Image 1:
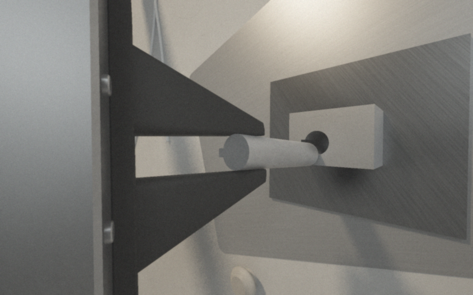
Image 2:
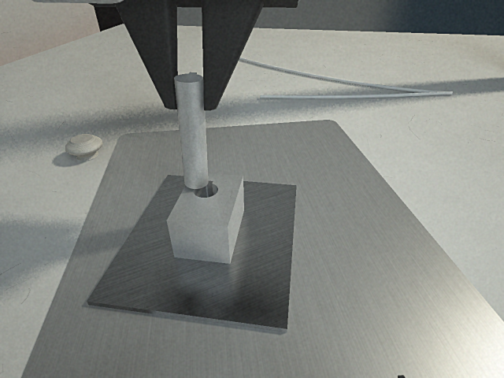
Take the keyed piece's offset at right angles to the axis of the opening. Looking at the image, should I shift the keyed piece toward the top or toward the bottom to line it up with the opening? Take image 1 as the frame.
Shift it toward the top of the image.
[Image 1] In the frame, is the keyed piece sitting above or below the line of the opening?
Below
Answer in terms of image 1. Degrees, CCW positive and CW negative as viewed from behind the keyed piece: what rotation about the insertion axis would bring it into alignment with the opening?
-3°
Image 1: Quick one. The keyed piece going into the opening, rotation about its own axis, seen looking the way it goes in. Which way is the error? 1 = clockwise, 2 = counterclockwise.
2
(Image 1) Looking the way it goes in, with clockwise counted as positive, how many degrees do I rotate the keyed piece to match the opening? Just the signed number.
+3
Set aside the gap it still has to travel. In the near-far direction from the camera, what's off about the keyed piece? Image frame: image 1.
It's too far from the camera.
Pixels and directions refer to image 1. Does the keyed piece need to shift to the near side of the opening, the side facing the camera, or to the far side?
near
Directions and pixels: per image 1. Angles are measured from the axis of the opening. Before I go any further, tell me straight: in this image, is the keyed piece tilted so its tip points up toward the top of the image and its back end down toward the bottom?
No
